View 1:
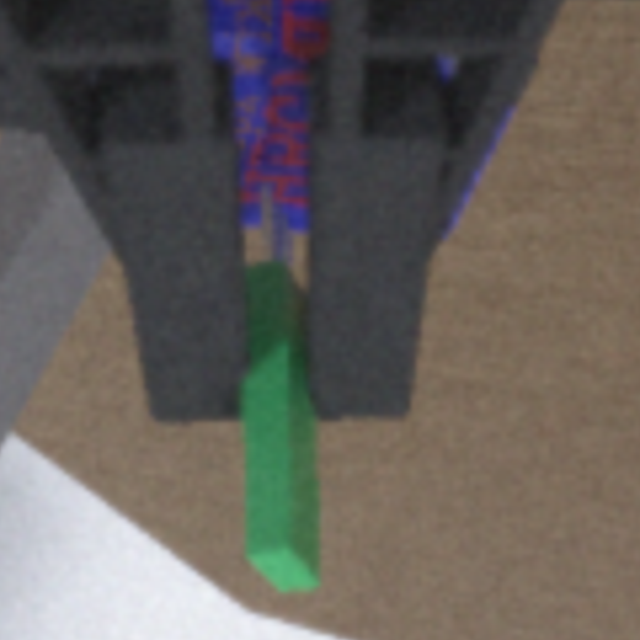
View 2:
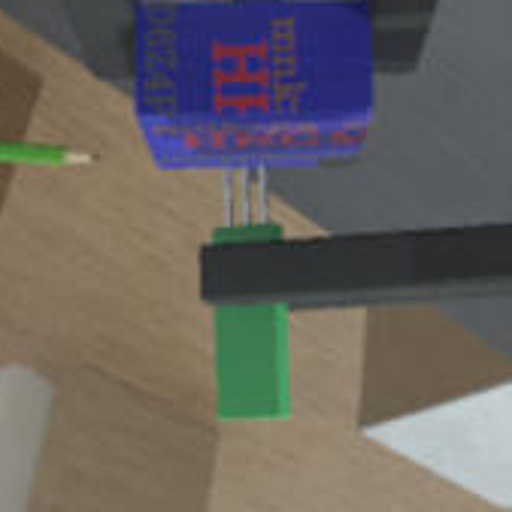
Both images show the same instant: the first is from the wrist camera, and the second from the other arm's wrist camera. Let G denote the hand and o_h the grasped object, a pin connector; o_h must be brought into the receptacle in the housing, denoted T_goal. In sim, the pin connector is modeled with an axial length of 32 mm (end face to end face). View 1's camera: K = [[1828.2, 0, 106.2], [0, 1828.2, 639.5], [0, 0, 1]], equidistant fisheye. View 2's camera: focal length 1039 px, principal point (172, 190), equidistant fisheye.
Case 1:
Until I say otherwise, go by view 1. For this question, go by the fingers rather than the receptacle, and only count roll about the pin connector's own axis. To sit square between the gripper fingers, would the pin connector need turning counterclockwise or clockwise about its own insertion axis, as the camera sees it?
Clockwise
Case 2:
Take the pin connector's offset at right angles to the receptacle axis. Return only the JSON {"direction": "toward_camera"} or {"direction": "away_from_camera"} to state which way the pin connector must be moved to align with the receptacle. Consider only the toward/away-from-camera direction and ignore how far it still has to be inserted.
{"direction": "toward_camera"}
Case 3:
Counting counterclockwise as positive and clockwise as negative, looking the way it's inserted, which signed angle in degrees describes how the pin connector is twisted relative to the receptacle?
25°
